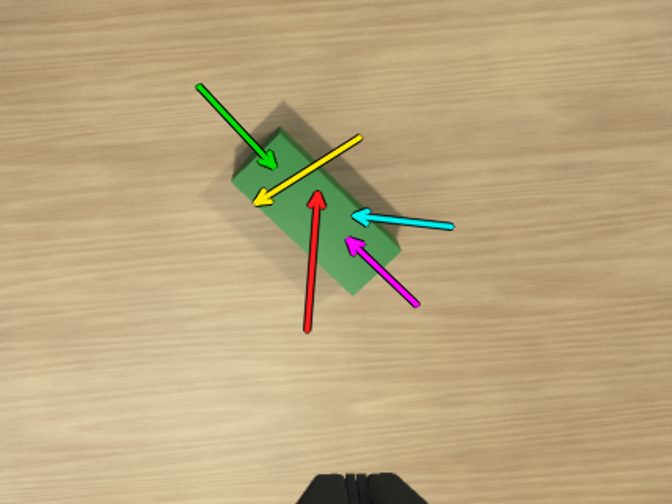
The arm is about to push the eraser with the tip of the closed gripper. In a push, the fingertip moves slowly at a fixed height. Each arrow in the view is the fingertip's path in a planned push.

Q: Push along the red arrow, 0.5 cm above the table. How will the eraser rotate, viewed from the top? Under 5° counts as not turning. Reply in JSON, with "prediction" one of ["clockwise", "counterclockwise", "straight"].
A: {"prediction": "counterclockwise"}
